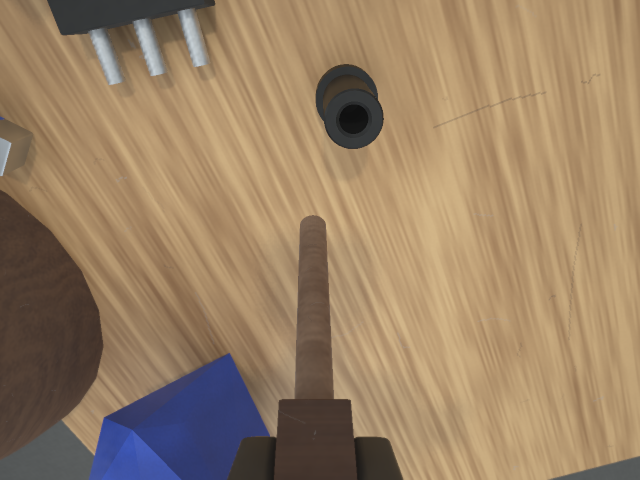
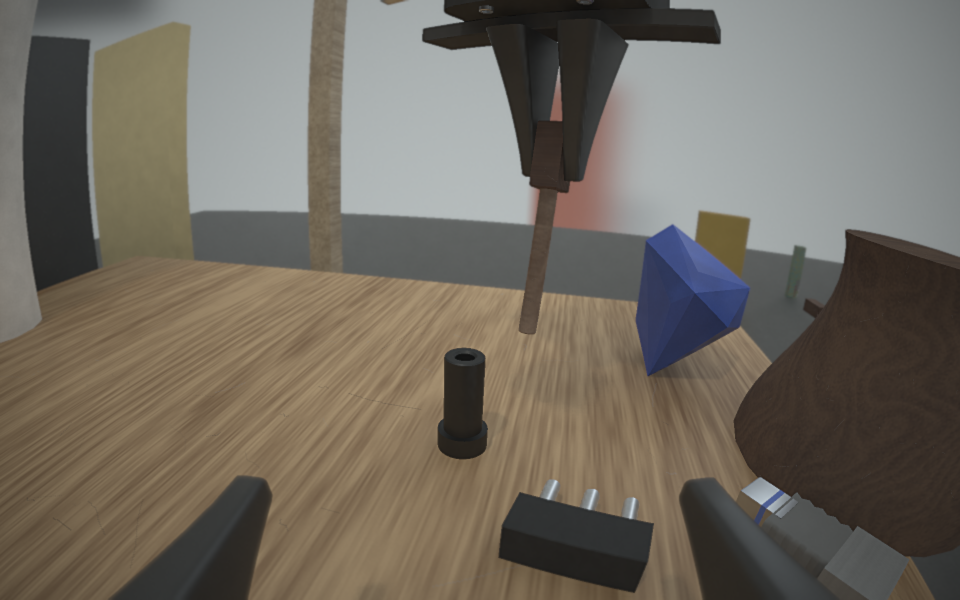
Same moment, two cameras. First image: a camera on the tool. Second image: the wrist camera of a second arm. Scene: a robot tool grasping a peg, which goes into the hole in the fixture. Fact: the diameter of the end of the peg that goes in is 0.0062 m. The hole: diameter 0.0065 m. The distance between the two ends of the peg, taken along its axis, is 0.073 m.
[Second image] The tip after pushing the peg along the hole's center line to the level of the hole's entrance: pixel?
(526, 339)

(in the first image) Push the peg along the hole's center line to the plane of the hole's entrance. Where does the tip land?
(313, 220)

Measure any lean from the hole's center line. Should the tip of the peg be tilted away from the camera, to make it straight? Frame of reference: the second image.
Yes

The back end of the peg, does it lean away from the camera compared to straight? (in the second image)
Yes

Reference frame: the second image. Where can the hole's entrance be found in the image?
(465, 355)

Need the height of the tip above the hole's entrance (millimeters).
2.6

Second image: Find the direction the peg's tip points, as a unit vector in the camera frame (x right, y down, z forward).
[-0.14, 0.98, 0.14]

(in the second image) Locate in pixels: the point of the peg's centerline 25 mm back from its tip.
(538, 261)

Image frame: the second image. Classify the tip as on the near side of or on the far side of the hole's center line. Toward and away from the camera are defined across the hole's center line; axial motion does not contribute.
Far side

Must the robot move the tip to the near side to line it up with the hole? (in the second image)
Yes

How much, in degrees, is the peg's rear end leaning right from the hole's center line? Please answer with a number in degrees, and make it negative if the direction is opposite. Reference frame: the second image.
5.2

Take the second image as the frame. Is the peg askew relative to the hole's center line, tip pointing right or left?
Left

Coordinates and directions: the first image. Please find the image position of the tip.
(312, 225)

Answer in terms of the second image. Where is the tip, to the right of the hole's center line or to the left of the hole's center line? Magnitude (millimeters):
20.1 mm right

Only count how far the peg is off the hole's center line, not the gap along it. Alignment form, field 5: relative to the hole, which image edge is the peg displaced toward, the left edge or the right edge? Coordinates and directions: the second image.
Right edge

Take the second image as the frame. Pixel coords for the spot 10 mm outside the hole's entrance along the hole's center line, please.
(466, 326)

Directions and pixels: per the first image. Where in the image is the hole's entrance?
(353, 120)

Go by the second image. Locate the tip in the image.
(526, 332)

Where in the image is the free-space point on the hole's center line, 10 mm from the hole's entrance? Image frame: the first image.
(357, 130)

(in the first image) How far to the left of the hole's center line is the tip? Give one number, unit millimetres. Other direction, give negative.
11.6

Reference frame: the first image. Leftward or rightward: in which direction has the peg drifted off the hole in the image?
Leftward
